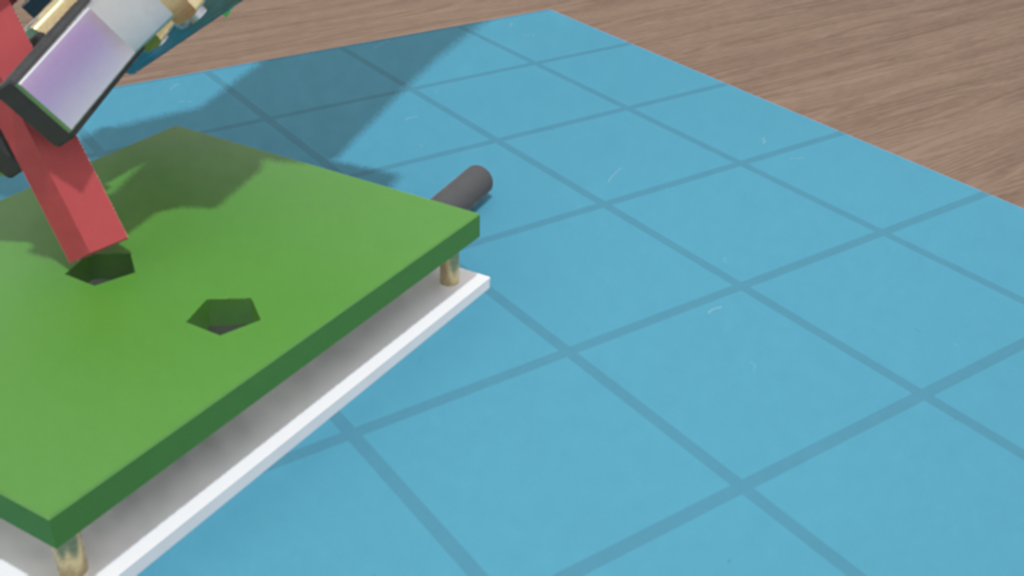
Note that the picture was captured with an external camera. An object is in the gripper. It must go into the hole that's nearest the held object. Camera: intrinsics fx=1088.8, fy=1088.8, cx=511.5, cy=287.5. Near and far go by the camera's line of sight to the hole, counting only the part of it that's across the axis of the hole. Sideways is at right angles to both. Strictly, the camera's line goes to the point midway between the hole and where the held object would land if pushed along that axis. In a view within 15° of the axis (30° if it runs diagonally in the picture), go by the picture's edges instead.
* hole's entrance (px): (102, 267)
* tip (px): (102, 249)
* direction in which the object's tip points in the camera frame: [0.41, 0.90, 0.14]
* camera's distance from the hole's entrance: 25.8 cm
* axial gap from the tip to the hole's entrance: 4.1 mm
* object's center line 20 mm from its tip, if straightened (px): (86, 166)
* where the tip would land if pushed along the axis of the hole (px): (105, 265)
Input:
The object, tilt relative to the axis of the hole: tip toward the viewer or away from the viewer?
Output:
toward
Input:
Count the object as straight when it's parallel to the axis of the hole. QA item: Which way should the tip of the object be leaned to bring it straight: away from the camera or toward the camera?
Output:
The tip should be leaned 30° away from the camera.
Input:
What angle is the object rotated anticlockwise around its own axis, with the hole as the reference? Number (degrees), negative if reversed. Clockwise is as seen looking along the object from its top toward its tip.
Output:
1
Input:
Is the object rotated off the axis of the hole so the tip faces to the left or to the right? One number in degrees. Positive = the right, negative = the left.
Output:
15
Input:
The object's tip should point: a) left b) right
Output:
a
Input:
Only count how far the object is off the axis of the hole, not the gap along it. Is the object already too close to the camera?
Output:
No
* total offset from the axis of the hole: 1.0 mm
